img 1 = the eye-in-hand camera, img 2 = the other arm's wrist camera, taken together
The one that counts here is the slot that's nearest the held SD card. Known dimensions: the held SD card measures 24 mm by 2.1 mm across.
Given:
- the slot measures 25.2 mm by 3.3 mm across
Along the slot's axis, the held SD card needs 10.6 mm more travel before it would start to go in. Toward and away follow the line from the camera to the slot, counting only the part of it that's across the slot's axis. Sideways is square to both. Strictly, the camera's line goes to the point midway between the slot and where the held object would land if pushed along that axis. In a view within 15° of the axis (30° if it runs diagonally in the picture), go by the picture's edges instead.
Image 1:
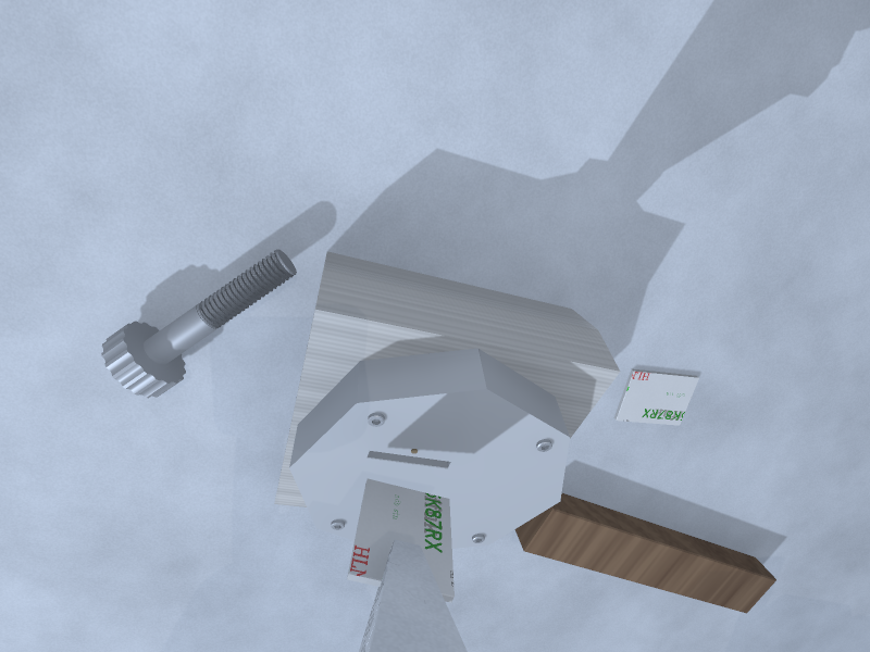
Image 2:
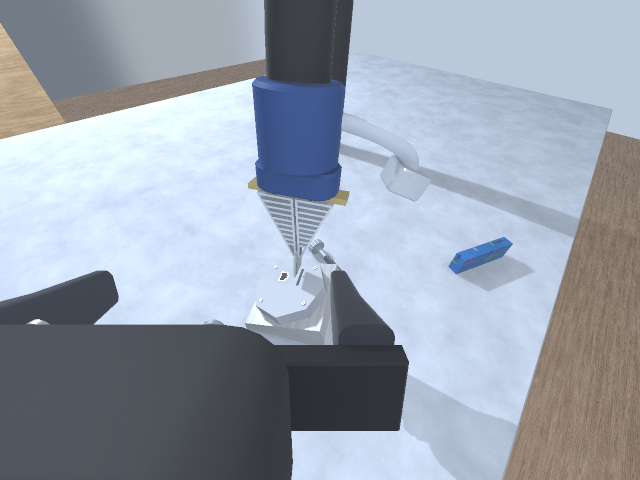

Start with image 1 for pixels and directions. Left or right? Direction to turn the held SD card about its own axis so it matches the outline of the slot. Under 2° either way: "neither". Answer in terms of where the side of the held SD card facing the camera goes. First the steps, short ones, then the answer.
Across its leading end, its midline runs from [366, 480] to [448, 501]
Matched to the slot, that would run from [366, 480] to [448, 501]
So it's rolled about 0°
So: neither
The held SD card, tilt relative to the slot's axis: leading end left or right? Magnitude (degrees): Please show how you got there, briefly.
Leading end at [407, 491]
10 mm back along its center line: [406, 516]
If it were straight, that would be at [408, 524]
The difference has a component of 2.5 px left
At about 3.8 px/mm, that's 2.5 / 3.8 = 0.7 mm
Its tail end leans asin(0.7 / 10) = 4° that way, so its leading end points right
So: 4° right
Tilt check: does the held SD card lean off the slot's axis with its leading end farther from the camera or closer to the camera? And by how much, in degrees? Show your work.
Leading end at [407, 491]
10 mm back along its center line: [406, 516]
If it were straight, that would be at [408, 524]
The difference has a component of 6.2 px closer to the camera
At about 2.02 px/mm, that's 6.2 / 2.02 = 3.1 mm
Its tail end leans asin(3.1 / 10) = 18° that way, so its leading end points farther from the camera
So: 18° farther
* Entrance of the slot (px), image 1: [410, 460]
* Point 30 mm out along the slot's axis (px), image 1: [413, 560]
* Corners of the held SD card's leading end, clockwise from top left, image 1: [367, 478], [449, 498], [447, 504], [365, 483]
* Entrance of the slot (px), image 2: [300, 276]
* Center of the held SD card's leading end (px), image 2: [297, 270]
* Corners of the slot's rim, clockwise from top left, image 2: [301, 268], [304, 268], [298, 285], [295, 285]
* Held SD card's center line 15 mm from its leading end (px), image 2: [297, 261]
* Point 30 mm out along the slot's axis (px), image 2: [292, 260]
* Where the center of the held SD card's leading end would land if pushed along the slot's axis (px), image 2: [300, 276]
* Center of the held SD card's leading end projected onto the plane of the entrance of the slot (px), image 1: [406, 459]
